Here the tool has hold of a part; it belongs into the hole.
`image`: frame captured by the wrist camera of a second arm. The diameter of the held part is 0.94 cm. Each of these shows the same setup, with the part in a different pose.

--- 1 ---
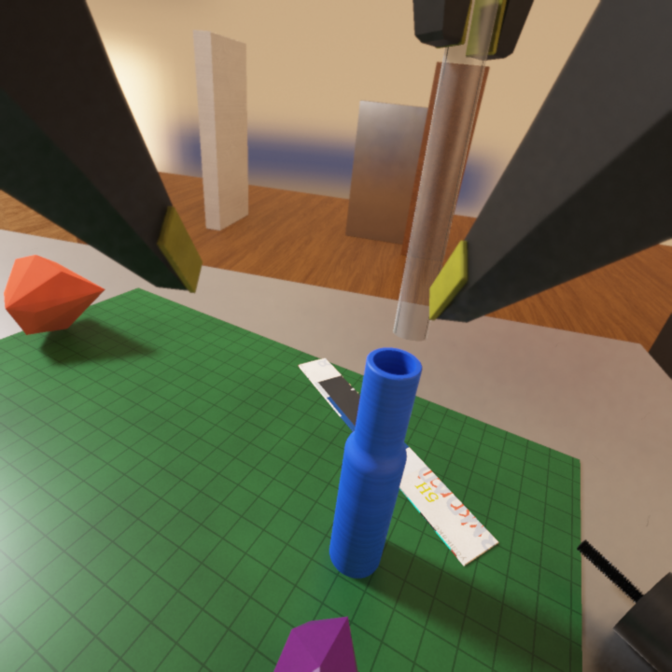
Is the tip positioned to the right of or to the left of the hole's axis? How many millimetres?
2.7 mm right
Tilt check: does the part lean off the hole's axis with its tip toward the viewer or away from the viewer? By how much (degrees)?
11° toward
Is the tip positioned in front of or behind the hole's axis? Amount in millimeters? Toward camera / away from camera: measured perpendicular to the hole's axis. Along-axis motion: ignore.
2.3 mm in front
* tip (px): [410, 334]

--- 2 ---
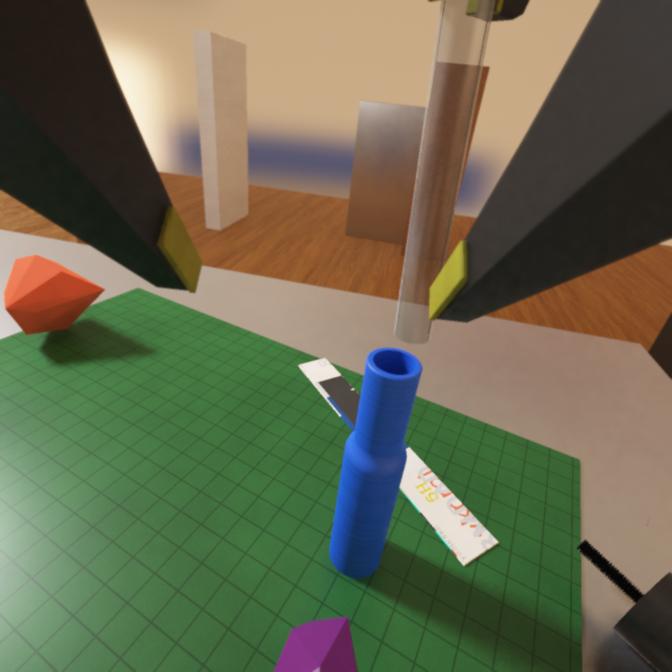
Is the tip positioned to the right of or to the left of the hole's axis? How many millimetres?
3.1 mm right
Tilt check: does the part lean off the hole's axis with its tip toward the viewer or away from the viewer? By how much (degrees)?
2° toward
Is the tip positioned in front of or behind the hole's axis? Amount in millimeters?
8.8 mm in front
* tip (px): [412, 335]

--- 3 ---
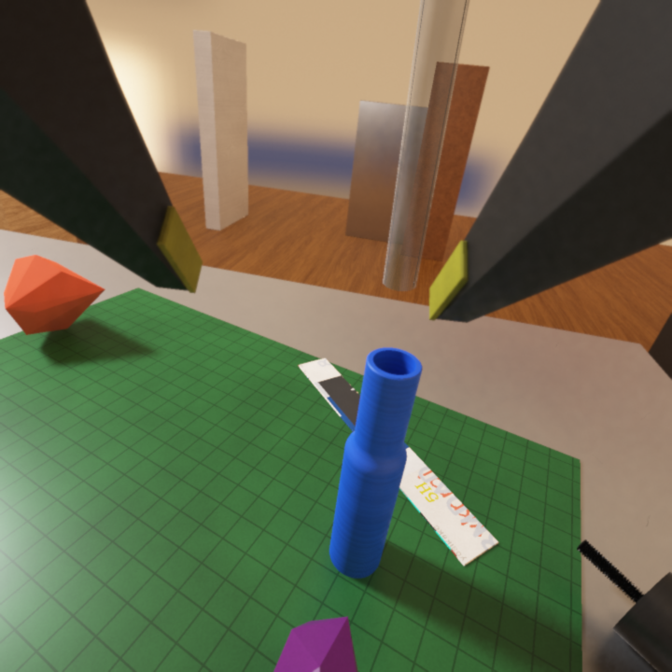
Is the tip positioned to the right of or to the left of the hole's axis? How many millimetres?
3.1 mm left
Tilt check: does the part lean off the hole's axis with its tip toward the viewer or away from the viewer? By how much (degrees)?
5° away
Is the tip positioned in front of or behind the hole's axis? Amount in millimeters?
6.5 mm behind
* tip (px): [399, 283]

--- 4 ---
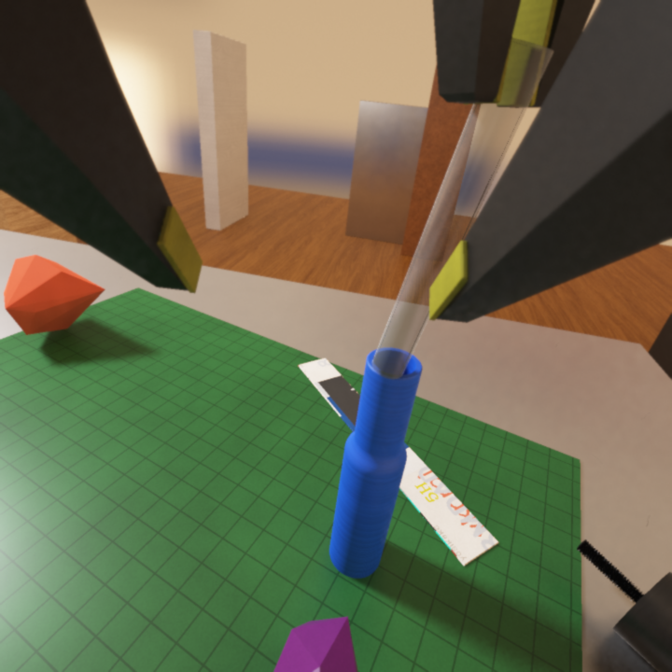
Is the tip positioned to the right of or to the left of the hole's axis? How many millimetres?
1.7 mm left
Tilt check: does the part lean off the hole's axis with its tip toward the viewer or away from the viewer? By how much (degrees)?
5° away
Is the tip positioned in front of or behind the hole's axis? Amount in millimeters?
5.1 mm in front
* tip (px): [387, 367]

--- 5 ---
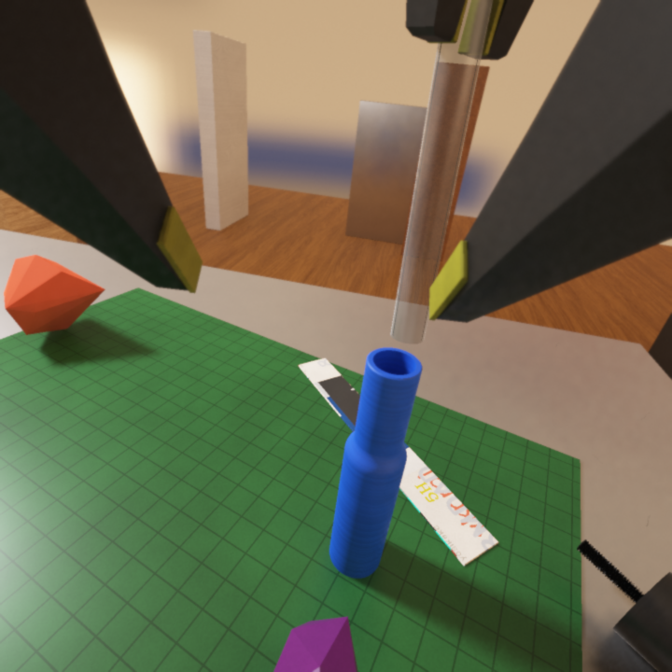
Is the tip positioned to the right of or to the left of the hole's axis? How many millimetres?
2.0 mm right
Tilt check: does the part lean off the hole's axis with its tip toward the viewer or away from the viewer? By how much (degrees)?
6° toward
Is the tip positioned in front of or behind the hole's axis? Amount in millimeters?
1.3 mm in front
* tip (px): [407, 336]
